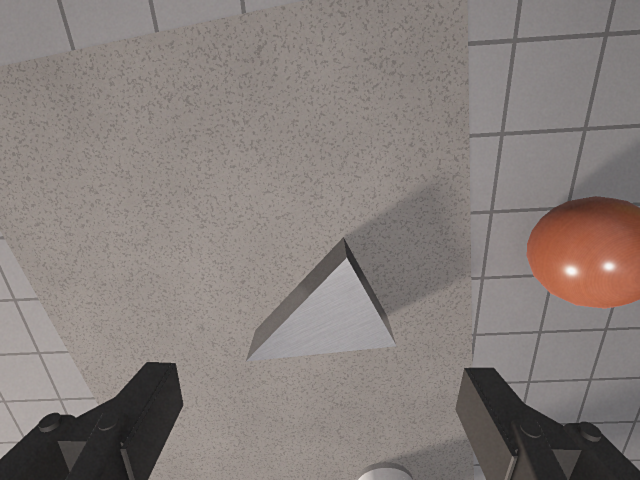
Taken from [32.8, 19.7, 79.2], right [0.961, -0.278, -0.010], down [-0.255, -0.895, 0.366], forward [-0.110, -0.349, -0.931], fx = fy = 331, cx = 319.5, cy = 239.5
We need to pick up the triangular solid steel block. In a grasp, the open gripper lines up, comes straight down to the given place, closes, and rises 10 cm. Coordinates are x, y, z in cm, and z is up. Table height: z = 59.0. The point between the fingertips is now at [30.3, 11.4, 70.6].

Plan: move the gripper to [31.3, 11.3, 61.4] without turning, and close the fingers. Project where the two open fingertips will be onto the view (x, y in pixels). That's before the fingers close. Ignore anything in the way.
[259, 262] and [417, 264]

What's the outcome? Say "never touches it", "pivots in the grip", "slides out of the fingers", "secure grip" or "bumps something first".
slides out of the fingers
